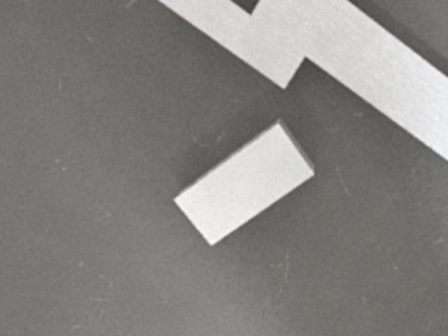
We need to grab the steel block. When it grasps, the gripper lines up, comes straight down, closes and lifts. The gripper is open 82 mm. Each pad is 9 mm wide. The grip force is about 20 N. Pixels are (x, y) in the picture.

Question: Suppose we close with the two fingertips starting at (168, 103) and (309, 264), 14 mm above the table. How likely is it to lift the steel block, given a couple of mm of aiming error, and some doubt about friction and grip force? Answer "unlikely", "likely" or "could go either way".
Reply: could go either way
